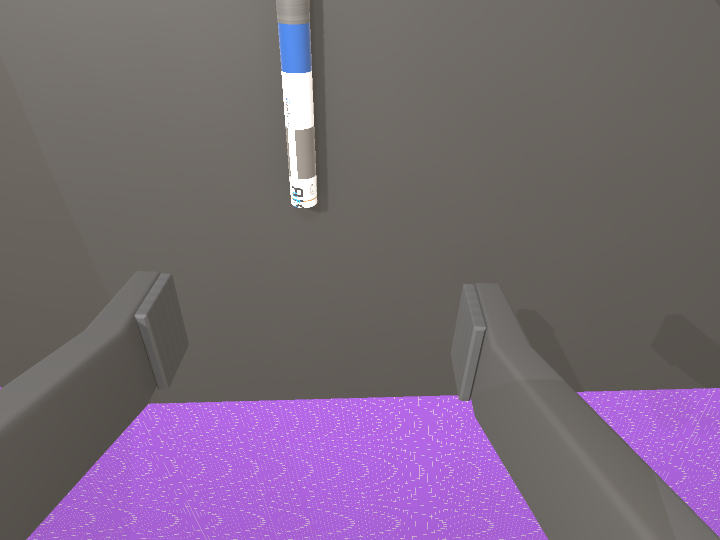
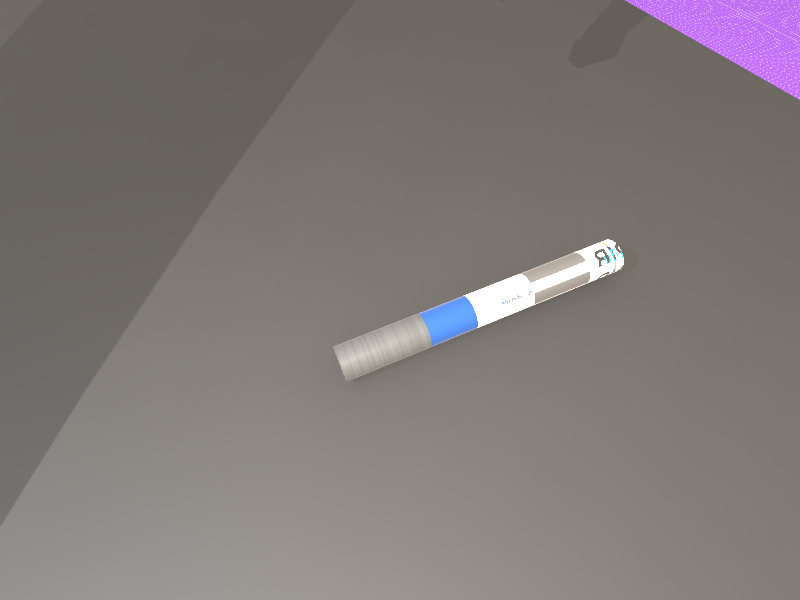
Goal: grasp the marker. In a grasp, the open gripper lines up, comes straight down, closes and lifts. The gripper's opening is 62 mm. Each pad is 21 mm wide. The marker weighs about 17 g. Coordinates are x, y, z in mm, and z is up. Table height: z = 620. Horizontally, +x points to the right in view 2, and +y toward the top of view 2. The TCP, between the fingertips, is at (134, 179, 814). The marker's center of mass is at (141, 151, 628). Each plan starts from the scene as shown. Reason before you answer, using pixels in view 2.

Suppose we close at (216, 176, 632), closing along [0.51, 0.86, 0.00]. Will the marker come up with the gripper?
Open fingertips: (617, 300) and (654, 211)
Their height above the table: 12 mm
Way in: clear.
The fingers overlap it by 4 mm from their tips.
They only catch its edge, so the first finger pushes it aside.
Answer: No

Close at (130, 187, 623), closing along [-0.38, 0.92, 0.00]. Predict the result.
Open fingertips: (426, 213) and (480, 299)
Their height above the table: 3 mm
Way in: a finger hits the marker at (509, 288).
Answer: A finger hits the marker on the way in.

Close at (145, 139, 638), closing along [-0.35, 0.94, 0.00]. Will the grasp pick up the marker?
Open fingertips: (466, 263) and (532, 377)
Their height above the table: 18 mm
Way in: clear.
Between the pads: nothing. They close 2 mm short of it.
Answer: No

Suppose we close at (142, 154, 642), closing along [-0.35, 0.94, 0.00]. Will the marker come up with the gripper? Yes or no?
Open fingertips: (458, 234) and (521, 341)
Their height above the table: 22 mm
Way in: clear.
Between the pads: nothing. They close 5 mm short of it.
Answer: No

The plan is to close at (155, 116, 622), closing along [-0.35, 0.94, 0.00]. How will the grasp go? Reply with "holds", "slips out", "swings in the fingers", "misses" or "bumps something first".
Open fingertips: (489, 323) and (559, 448)
Their height above the table: 2 mm
Way in: a finger hits the marker at (466, 304).
Answer: bumps something first
